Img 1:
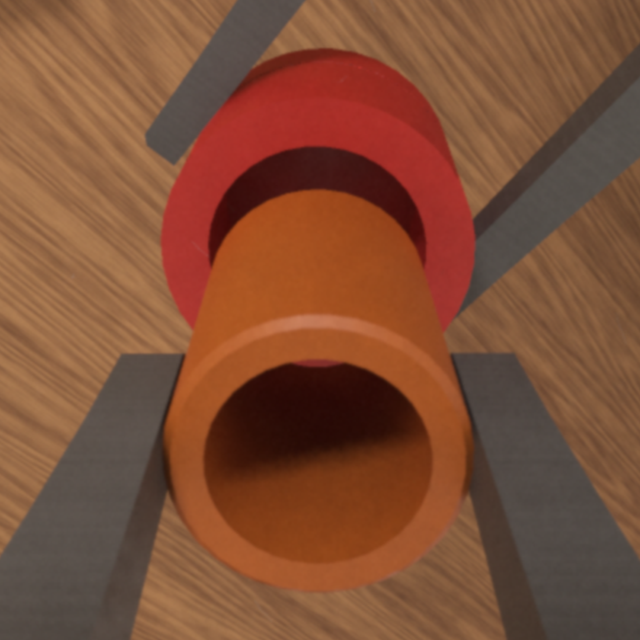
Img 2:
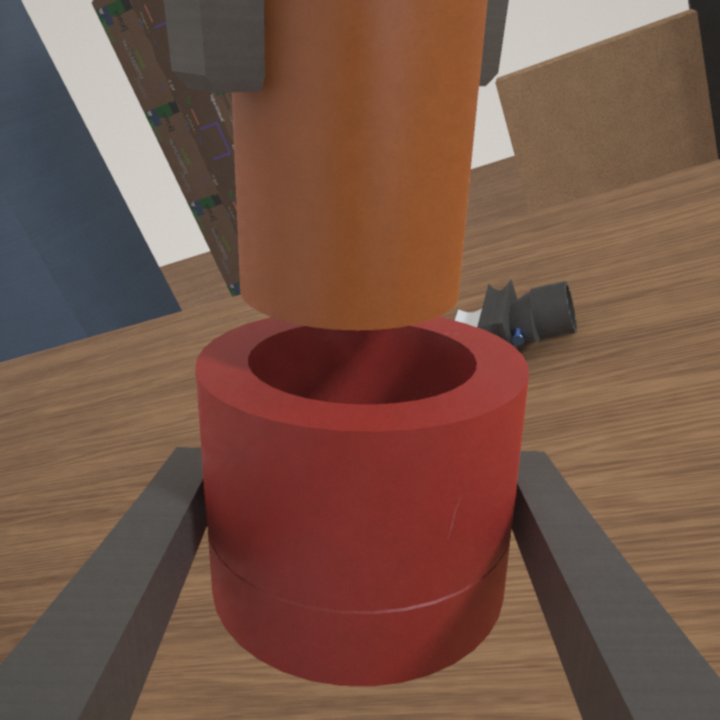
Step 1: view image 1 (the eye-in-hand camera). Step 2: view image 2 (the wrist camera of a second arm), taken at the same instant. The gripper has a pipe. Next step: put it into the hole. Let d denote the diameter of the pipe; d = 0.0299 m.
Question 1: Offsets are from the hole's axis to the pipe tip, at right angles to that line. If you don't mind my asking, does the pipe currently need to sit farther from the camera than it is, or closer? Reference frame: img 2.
closer
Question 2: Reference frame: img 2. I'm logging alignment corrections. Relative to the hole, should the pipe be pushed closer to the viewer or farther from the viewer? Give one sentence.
It should be pushed closer to the viewer.
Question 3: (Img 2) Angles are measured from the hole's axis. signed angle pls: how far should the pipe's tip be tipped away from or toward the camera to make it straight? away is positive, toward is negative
-4°
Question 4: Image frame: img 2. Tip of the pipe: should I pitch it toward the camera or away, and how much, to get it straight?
Toward, 4°
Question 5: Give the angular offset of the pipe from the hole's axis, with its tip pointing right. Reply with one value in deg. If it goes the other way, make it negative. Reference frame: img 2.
-1
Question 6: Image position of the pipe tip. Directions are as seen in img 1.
[317, 294]
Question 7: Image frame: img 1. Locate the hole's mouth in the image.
[316, 251]
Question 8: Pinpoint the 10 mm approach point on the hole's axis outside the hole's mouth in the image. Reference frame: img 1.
[314, 278]
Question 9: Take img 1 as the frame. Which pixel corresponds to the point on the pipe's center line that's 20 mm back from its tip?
[317, 354]
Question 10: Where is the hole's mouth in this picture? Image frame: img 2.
[362, 356]
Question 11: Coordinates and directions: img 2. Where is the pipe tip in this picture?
[349, 288]
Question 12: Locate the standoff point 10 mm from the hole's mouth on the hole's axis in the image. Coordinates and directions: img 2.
[363, 287]
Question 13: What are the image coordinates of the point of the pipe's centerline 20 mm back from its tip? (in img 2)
[353, 137]
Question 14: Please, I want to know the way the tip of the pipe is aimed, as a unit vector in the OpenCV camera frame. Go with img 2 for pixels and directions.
[-0.03, 0.90, 0.43]
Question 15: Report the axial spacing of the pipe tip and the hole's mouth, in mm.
9.3
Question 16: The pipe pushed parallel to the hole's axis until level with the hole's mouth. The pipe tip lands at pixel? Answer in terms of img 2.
[349, 351]
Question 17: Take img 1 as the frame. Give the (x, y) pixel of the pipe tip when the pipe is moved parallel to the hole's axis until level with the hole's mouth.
[319, 268]
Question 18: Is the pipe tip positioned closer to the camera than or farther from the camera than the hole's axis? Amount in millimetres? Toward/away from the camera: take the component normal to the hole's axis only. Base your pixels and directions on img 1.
2.6 mm farther
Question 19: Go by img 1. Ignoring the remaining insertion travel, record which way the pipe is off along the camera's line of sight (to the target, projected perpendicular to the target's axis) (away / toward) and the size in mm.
Away, 2.6 mm
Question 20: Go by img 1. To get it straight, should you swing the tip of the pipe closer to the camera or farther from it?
closer
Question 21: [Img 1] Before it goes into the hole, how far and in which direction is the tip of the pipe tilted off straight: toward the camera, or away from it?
4° away from the camera
